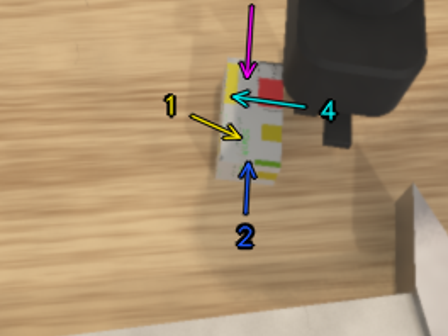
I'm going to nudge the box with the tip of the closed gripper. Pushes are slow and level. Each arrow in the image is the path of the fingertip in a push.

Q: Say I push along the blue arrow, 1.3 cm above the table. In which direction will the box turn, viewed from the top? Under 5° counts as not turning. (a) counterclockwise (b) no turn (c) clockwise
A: b
